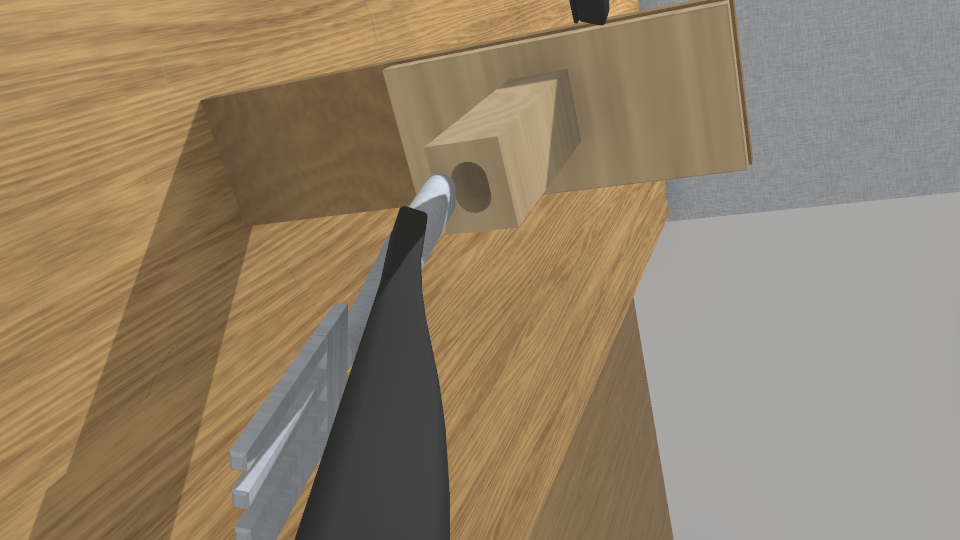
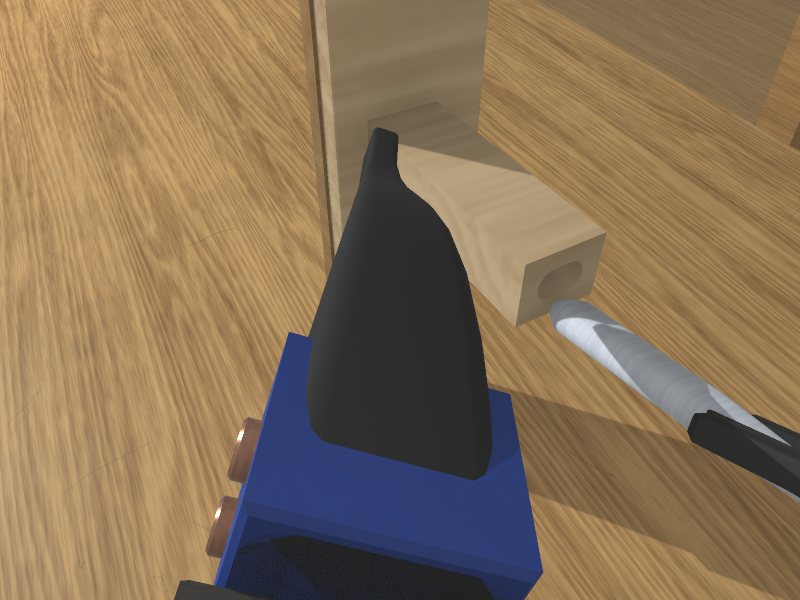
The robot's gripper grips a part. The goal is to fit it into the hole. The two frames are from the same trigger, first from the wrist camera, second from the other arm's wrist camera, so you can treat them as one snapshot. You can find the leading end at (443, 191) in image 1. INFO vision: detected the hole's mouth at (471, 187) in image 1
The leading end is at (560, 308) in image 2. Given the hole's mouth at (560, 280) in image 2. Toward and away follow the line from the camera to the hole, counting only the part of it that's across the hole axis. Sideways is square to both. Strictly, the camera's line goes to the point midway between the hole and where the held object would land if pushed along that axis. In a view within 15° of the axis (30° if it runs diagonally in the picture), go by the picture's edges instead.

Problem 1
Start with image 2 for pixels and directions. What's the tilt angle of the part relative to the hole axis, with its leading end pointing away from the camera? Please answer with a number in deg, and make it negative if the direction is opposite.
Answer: 7.6
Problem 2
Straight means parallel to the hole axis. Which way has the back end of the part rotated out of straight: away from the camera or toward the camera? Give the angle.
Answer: Toward the camera, 7.6°
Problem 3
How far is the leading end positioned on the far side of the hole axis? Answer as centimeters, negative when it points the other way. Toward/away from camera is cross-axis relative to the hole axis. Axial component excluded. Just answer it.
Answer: 0.43
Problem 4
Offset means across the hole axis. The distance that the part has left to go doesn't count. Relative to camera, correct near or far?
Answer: Near
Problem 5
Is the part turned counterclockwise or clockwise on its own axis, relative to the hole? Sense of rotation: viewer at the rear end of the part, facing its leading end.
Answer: Clockwise
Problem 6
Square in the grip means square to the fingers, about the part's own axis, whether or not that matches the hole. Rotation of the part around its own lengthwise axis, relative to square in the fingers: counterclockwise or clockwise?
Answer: Counterclockwise
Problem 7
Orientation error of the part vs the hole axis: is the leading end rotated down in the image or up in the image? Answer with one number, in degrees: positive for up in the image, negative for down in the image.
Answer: -6.1
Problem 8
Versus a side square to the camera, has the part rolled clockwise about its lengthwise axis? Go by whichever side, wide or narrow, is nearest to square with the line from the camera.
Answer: No
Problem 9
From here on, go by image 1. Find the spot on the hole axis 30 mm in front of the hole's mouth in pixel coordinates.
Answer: (425, 235)
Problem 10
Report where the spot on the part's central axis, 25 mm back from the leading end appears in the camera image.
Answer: (420, 227)
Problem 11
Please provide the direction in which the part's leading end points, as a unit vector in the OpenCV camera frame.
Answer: [0.15, -0.40, 0.90]
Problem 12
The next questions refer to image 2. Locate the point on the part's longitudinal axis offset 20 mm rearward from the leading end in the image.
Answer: (622, 352)
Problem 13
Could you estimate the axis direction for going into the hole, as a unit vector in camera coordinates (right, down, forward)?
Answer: [-0.50, -0.59, 0.63]
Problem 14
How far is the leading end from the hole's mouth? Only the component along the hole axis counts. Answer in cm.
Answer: 0.25 cm
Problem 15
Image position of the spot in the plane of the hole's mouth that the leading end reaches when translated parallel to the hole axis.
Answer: (553, 301)
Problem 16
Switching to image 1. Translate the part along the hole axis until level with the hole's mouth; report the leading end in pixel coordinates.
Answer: (446, 187)
